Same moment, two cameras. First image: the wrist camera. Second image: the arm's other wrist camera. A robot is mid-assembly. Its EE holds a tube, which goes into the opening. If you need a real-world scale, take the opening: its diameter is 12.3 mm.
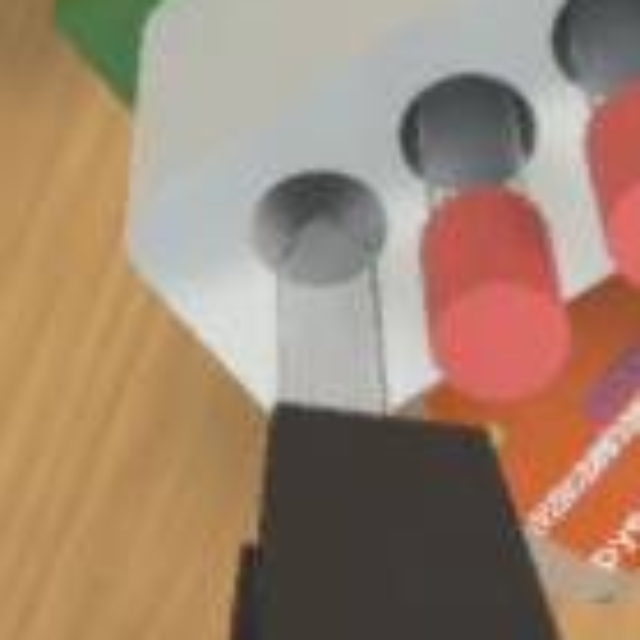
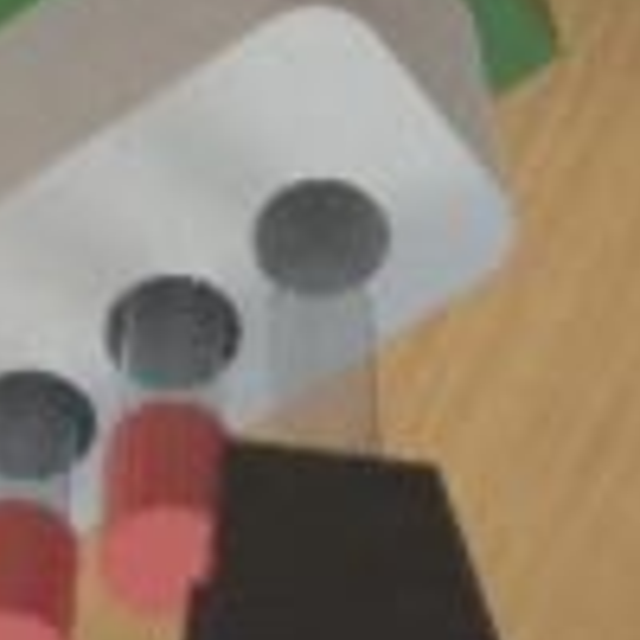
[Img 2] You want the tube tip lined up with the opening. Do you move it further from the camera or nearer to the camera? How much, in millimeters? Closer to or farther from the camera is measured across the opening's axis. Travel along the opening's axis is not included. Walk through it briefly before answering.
Img 2: tip at (317, 264), opening at (320, 238)
Img 1: tip at (323, 225), opening at (319, 229)
Let g be the gap along the axis, d the offset away from img 2's camera, and s the offset to the right in img 2
s ≈ -0.5 mm
In img 2 it looks 2.2 mm out along the axis: 0.52 g + 0.85 d = 2.2
In img 1 it looks -0.3 mm out along the axis: 0.53 g - 0.85 d + 0.03 s = -0.3
Solving: g = 1.8 mm, d = 1.5 mm
=> nearer, 1.5 mm

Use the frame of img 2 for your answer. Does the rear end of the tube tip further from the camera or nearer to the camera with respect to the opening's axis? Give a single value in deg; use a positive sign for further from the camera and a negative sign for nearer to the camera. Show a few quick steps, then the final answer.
If it were straight, the tube would be seen about 32° from end-on
It's seen about 32° from end-on
Its rear end leans 32 - 32 = 0°
=> 0
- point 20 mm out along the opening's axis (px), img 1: (324, 359)
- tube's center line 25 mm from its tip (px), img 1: (333, 392)
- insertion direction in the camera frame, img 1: [-0.09, -0.42, 0.90]
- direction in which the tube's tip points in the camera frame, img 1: [-0.09, -0.42, 0.90]
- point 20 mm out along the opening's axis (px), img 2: (329, 368)
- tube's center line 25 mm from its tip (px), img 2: (326, 433)
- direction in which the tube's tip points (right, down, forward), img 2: [-0.08, -0.42, 0.91]
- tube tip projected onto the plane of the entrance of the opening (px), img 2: (316, 253)
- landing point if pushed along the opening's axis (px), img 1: (323, 214)
